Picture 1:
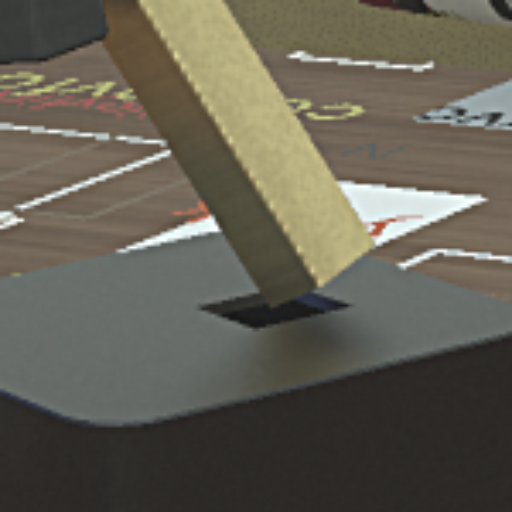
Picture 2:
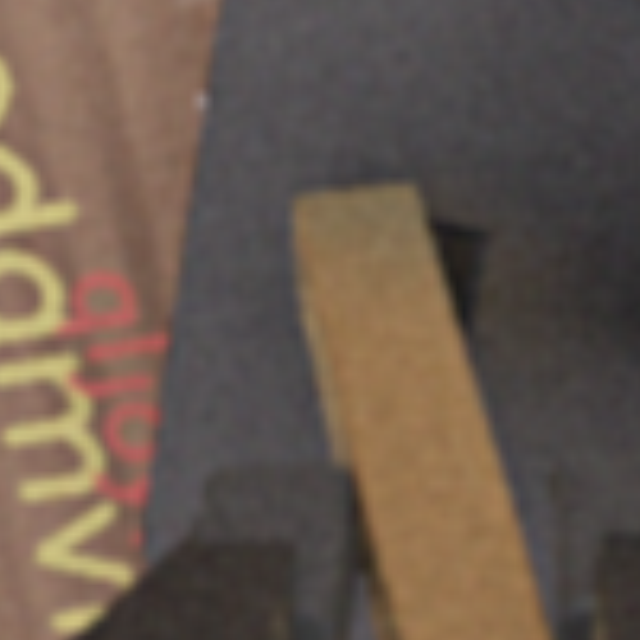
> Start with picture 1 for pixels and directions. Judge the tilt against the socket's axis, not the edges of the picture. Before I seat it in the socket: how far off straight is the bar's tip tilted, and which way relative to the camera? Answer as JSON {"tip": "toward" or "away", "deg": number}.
{"tip": "toward", "deg": 7.0}
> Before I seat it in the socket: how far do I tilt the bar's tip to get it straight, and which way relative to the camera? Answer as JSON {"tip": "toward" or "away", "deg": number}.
{"tip": "away", "deg": 7.0}
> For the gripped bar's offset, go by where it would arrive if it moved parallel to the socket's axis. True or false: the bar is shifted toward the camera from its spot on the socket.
True
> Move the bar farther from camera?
Yes
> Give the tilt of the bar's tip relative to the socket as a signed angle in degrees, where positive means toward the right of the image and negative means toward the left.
+28.0°
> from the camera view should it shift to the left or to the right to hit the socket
to the left
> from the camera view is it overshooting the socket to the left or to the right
to the right
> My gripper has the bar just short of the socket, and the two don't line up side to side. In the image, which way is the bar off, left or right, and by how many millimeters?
Right, 5.5 mm
